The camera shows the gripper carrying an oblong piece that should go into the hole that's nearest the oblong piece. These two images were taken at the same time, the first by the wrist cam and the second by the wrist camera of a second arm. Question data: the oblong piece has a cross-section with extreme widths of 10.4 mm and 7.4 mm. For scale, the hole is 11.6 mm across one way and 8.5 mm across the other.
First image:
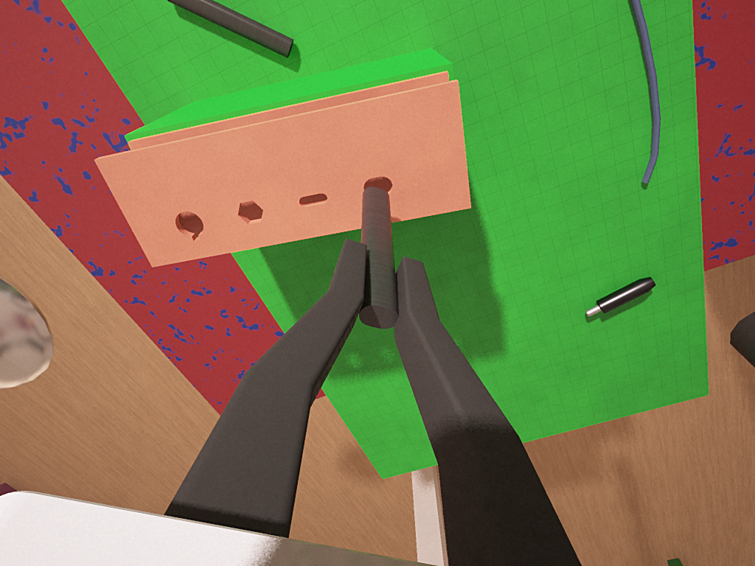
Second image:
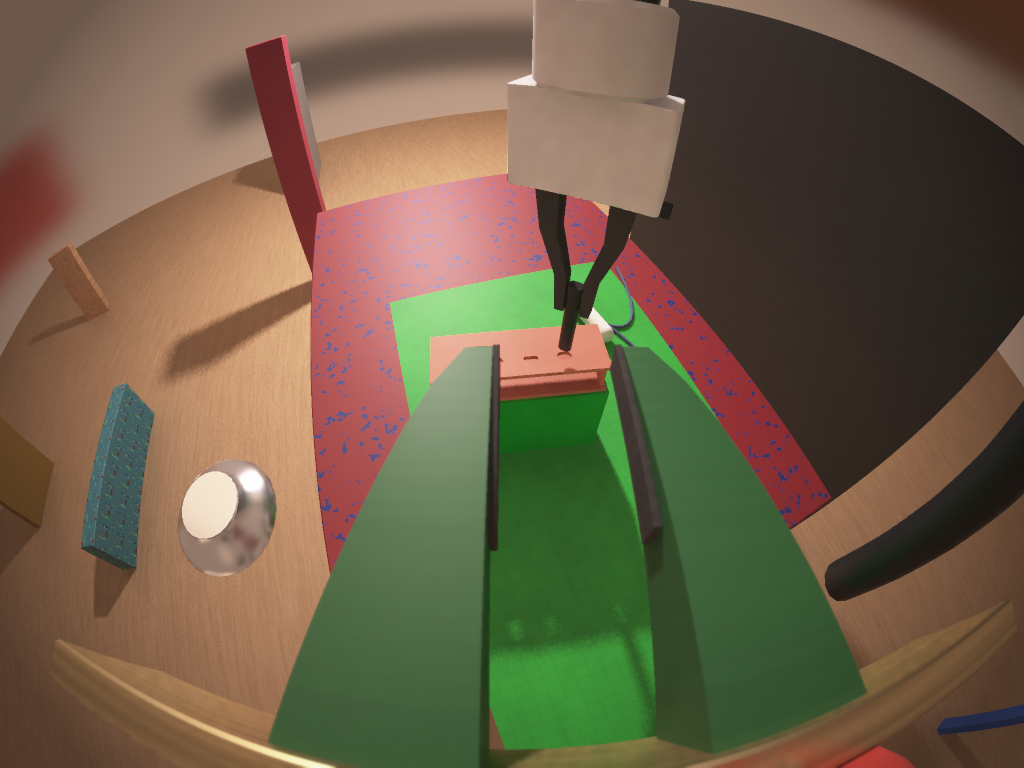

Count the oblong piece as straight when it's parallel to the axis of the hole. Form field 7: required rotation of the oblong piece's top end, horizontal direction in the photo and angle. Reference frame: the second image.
Left, 2°

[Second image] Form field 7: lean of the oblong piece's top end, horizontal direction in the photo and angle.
Right, 2°

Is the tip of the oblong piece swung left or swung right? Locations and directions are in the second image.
It's swung left.

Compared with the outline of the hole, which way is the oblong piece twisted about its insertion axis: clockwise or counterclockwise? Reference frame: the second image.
It's twisted clockwise.

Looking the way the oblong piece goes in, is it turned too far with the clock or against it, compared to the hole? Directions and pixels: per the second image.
With it

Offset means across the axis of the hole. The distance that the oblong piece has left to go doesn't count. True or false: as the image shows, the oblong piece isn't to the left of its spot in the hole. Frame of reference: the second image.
False

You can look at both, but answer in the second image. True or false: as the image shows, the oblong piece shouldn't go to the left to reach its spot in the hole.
True

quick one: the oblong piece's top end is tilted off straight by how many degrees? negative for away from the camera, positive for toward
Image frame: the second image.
+6°

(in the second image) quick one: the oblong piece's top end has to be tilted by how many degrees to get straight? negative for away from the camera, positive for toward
-6°

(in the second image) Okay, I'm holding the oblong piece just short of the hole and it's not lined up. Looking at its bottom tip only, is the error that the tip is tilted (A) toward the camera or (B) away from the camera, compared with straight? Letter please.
B
